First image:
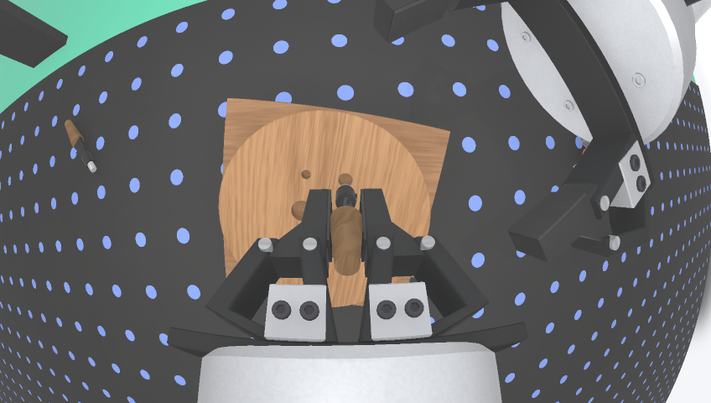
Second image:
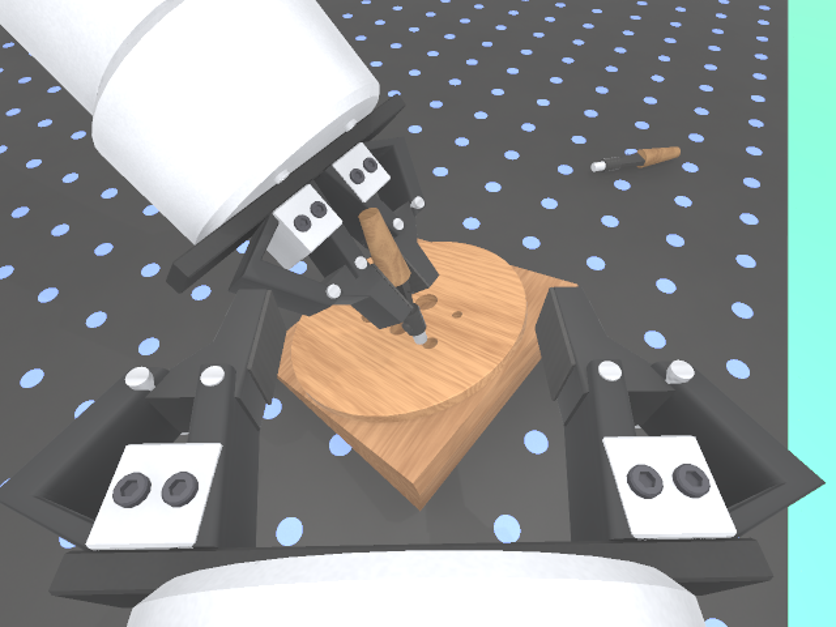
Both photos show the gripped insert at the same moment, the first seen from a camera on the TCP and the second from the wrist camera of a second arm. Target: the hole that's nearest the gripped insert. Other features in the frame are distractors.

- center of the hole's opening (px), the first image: (345, 180)
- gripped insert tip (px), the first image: (345, 189)
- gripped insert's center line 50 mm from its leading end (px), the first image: (346, 240)
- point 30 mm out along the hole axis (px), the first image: (344, 201)
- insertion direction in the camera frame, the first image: [-0.01, -0.35, 0.93]
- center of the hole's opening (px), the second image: (429, 342)
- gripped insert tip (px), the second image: (421, 339)
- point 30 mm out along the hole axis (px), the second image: (411, 290)
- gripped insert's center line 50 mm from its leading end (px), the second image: (382, 247)
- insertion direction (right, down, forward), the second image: [0.26, 0.72, 0.65]
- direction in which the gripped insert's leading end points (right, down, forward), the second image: [0.29, 0.71, 0.64]
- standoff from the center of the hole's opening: 0.2 mm
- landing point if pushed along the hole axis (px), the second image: (421, 340)
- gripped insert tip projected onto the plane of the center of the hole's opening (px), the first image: (345, 189)

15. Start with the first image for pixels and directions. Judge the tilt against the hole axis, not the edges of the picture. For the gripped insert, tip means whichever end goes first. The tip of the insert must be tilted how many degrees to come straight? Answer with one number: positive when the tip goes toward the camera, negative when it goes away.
-2°

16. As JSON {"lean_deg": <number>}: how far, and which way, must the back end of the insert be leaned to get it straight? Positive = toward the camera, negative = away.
{"lean_deg": 2}

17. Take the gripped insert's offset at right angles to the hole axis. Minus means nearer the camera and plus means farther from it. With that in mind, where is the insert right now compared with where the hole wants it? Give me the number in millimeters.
+4.4 mm

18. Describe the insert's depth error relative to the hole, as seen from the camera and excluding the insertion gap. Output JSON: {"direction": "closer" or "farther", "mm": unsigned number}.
{"direction": "farther", "mm": 4.4}

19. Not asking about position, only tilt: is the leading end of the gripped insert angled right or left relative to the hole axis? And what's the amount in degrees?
left, 1°

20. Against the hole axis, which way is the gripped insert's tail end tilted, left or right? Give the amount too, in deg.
right, 1°

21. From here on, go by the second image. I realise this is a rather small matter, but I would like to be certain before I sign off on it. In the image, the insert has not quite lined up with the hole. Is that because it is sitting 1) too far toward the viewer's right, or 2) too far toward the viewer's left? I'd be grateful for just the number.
2
